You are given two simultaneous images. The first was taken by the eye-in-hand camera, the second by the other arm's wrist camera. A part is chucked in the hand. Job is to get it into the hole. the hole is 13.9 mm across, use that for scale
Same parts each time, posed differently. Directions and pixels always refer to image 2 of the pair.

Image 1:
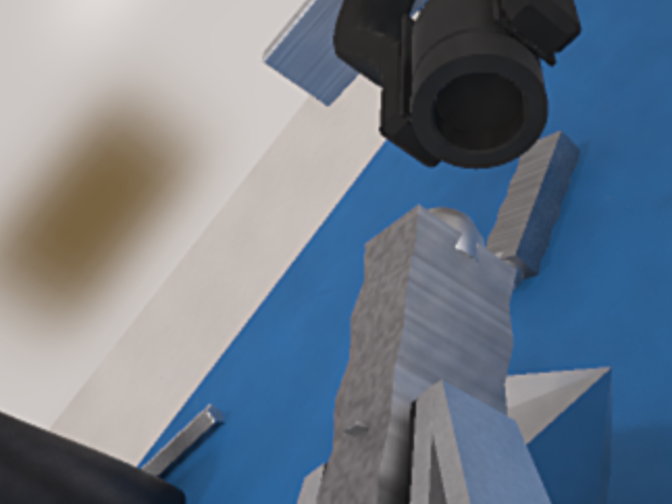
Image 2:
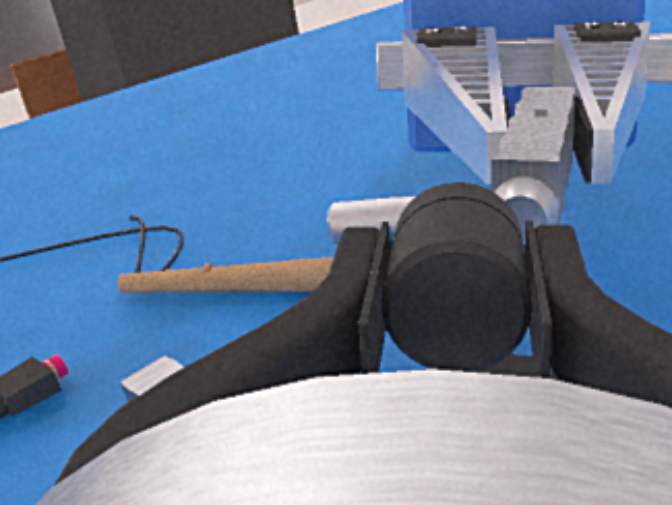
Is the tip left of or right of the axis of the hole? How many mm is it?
Right, 10.7 mm
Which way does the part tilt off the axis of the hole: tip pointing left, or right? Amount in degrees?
Left, 9.4 degrees
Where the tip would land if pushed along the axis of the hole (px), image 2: (525, 254)

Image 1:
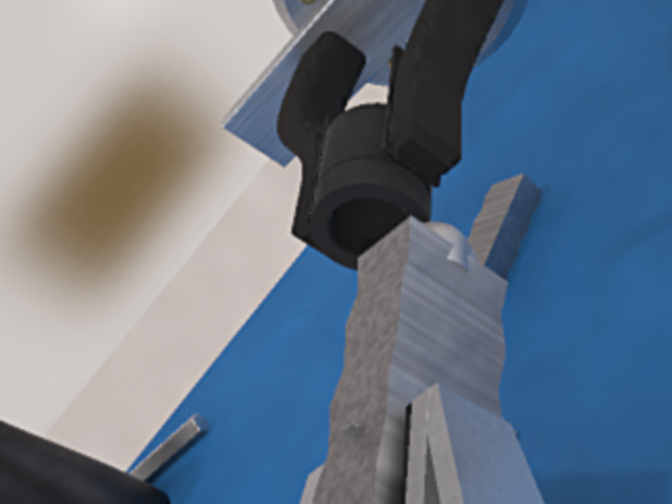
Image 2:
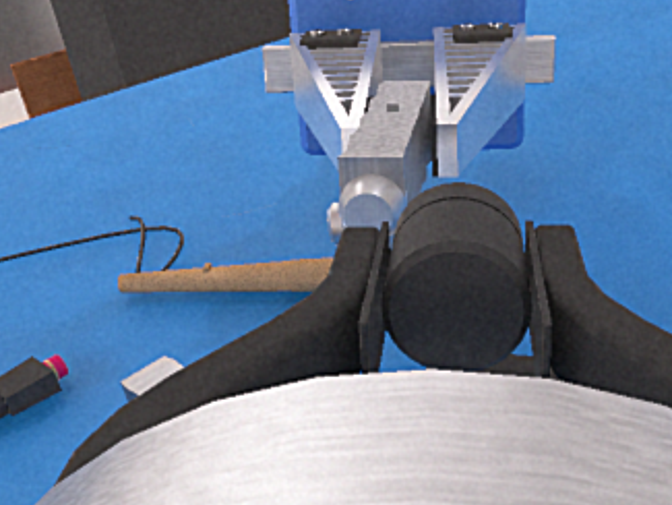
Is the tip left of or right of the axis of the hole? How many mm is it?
Left, 15.6 mm
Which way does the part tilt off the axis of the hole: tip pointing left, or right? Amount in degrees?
Left, 2.9 degrees
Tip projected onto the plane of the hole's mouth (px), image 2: (358, 250)

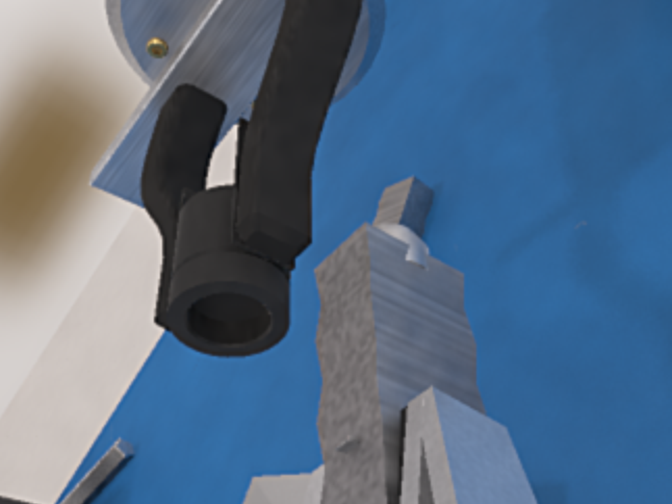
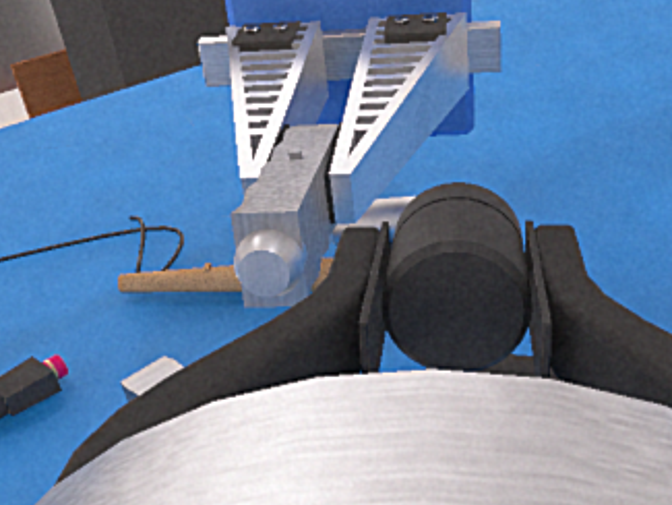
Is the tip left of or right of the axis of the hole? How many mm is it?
Left, 29.7 mm
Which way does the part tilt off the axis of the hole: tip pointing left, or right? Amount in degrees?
0.0 degrees
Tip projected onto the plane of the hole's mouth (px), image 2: (258, 285)
